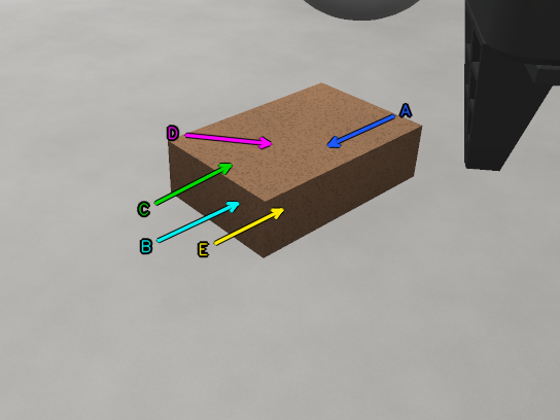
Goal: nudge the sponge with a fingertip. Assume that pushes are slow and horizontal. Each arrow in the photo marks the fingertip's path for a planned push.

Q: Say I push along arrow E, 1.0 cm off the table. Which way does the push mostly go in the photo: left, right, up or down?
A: right

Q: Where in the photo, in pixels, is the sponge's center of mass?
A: (296, 159)

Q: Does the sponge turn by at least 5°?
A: Yes.
